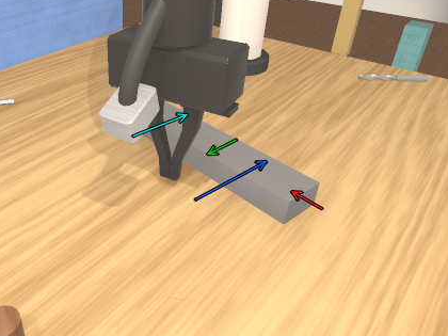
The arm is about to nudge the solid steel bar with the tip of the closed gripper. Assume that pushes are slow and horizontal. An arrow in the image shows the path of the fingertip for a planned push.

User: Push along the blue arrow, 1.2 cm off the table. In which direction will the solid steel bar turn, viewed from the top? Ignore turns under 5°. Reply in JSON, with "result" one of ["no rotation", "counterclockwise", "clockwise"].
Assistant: {"result": "counterclockwise"}
